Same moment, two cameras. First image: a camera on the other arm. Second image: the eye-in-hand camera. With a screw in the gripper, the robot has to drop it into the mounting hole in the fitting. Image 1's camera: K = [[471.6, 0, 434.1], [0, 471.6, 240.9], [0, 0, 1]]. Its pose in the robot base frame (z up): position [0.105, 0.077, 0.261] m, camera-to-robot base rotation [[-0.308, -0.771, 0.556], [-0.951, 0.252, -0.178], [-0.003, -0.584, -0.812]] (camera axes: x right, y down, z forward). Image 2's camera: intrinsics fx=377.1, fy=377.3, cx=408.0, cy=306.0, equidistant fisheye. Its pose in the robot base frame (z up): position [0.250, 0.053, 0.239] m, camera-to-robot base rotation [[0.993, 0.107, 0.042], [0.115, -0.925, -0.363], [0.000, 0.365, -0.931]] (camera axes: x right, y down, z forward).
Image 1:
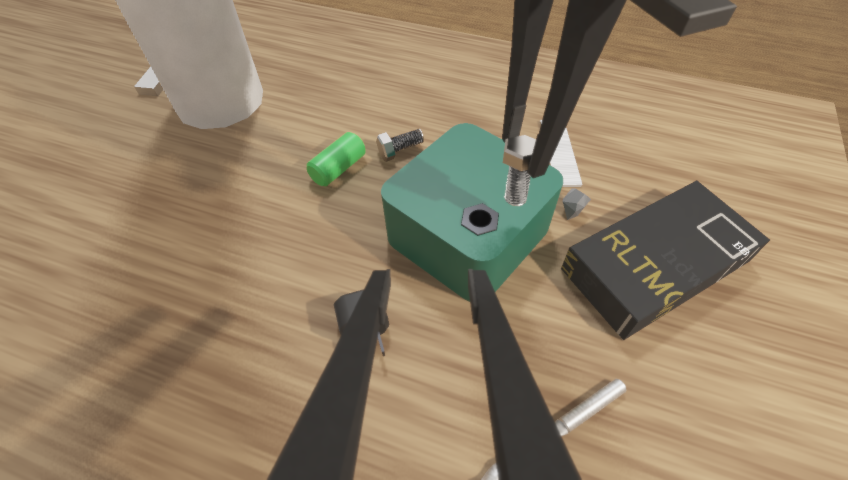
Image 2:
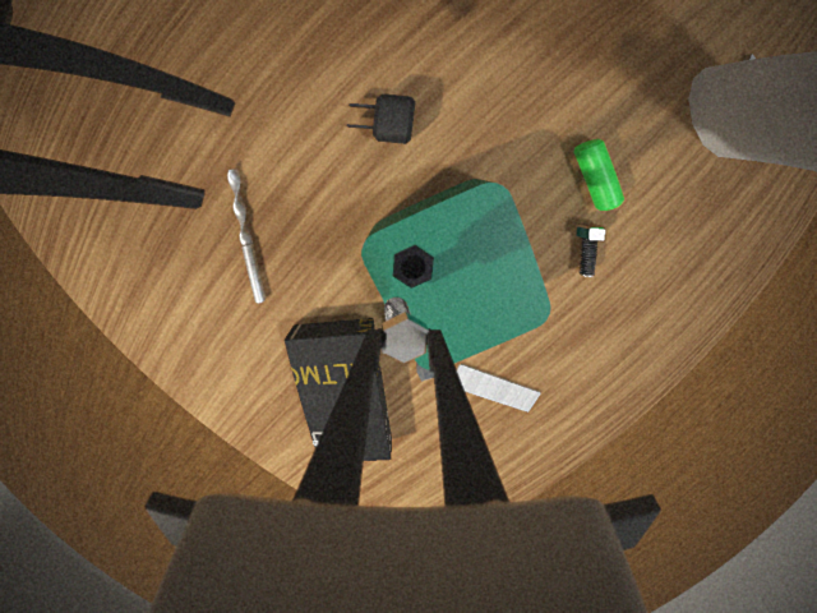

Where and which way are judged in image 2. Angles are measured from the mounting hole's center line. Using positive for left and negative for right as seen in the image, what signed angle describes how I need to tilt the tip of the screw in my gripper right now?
-9°
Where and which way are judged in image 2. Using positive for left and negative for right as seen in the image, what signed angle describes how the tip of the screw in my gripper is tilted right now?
9°
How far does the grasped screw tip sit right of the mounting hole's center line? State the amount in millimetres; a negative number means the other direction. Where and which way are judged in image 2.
-8
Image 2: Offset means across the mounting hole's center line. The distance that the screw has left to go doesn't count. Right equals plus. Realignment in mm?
8 mm
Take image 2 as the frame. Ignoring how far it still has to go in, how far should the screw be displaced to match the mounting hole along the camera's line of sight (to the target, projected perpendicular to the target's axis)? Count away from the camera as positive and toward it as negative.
-16 mm
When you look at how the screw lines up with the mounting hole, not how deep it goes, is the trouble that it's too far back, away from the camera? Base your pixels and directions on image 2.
Yes
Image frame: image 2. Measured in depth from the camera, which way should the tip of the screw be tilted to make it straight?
Away from the camera
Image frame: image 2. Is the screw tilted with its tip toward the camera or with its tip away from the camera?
It's tilted 4° with its tip toward the camera.
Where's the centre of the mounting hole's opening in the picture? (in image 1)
(480, 218)
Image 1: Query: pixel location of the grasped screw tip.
(515, 199)
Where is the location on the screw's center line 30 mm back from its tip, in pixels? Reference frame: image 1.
(523, 152)
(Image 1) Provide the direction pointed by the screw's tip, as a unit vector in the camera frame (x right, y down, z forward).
[-0.01, 0.71, 0.70]
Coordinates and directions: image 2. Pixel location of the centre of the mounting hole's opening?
(413, 267)
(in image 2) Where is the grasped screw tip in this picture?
(395, 307)
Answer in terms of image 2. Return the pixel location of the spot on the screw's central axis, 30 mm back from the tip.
(404, 338)
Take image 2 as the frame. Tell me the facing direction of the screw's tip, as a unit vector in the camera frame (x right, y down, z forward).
[-0.15, -0.43, 0.89]
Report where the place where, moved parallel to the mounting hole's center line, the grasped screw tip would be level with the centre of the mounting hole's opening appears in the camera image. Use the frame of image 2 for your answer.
(396, 294)
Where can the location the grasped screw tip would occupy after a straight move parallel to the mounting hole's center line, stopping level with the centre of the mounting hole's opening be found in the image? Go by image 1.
(511, 220)
